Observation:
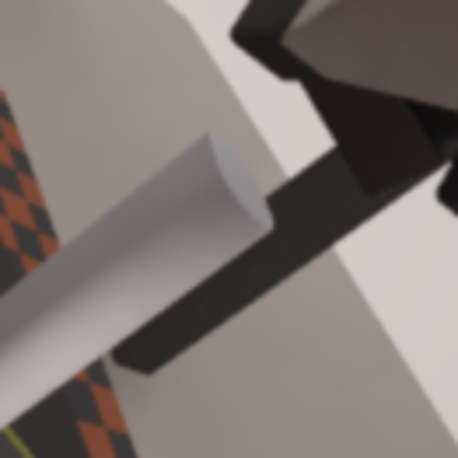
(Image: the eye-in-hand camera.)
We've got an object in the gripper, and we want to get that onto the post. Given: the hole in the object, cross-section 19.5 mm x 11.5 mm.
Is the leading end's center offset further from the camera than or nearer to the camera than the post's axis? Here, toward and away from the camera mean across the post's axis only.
Nearer
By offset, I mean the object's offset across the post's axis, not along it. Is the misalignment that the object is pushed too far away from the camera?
No
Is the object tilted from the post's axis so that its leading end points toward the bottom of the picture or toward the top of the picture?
Up
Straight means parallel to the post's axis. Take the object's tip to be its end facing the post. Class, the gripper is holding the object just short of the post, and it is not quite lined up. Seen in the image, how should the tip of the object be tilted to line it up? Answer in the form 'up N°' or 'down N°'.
down 10°
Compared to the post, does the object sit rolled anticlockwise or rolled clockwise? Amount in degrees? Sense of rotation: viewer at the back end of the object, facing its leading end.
27° clockwise
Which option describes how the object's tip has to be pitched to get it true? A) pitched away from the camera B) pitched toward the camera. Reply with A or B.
B
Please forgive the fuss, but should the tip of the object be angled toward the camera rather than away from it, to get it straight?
Yes
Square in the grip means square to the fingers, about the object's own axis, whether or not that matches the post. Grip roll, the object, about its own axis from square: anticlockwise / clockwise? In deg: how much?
26° clockwise
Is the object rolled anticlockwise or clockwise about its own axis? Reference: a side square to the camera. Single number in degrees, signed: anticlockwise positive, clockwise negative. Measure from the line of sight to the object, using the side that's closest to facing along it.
6
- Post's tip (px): [240, 176]
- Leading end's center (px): [344, 117]
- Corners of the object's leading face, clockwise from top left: [293, 75], [324, 49], [386, 152], [369, 202]
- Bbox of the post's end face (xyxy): [208, 129, 273, 228]
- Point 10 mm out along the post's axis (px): [305, 126]
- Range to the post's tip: 11.1 cm
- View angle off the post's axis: 78°
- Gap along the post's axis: 14 mm
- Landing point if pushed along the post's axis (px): [244, 193]
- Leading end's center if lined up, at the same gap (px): [335, 102]
